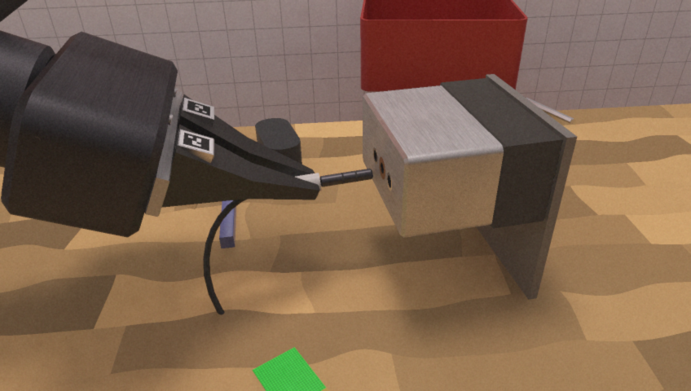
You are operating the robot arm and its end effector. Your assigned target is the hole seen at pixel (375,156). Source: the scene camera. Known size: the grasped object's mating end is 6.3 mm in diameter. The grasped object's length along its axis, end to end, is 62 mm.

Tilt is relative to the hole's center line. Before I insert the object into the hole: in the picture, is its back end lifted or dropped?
Dropped

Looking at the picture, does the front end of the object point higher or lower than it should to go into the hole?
higher

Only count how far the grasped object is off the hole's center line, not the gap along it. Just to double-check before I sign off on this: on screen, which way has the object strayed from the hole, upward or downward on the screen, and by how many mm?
Downward, 9.5 mm

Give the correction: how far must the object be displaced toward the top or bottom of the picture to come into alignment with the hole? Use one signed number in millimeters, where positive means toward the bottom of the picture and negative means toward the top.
-9.5 mm

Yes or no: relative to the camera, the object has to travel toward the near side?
Yes

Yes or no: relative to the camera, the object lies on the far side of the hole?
Yes
